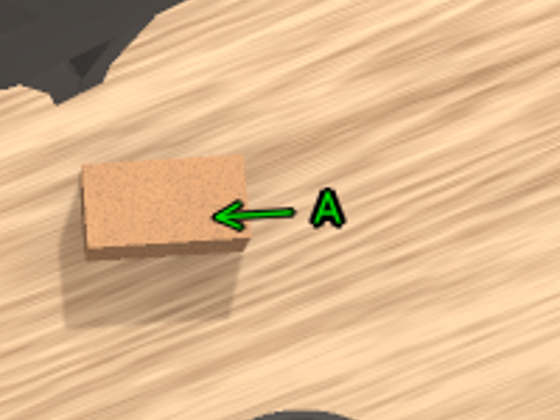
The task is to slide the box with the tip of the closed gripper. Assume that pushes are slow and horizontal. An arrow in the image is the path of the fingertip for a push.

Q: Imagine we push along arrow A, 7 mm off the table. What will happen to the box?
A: It slides along with almost no turn.
